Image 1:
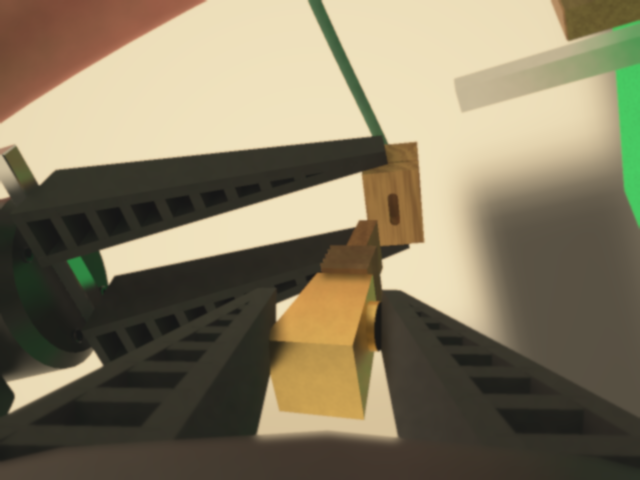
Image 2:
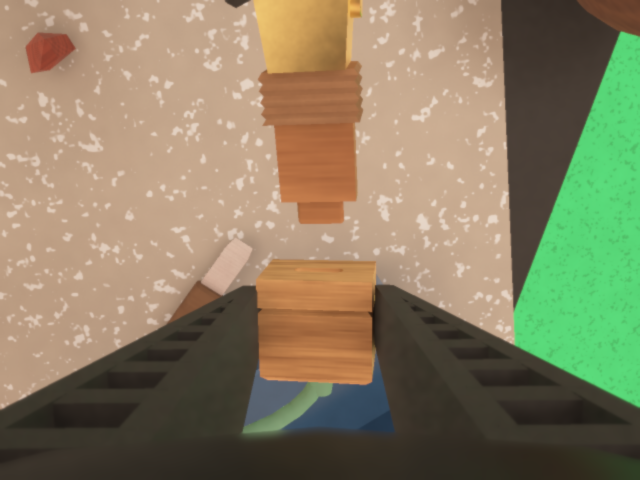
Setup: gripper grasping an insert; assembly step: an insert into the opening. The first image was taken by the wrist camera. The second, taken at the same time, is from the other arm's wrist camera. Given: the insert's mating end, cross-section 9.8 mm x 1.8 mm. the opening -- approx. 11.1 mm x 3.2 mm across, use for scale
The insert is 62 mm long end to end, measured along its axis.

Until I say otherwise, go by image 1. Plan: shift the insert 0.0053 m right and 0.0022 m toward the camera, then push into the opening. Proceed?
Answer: Not yet. Swing the insert's back end 10° right, pivoting on its leading end. Then make that move, and guide it straight in.
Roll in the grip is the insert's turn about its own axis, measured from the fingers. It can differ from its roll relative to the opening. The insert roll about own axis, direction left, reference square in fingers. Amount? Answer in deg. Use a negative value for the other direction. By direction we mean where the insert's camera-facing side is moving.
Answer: 9
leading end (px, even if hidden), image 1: [375, 235]
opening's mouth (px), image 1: [393, 209]
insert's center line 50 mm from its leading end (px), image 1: [328, 344]
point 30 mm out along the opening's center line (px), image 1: [393, 262]
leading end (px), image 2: [321, 222]
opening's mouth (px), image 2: [318, 269]
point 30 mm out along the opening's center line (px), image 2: [316, 135]
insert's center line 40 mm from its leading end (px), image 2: [308, 22]
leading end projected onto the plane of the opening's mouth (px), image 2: [322, 277]
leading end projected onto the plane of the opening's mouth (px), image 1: [376, 215]
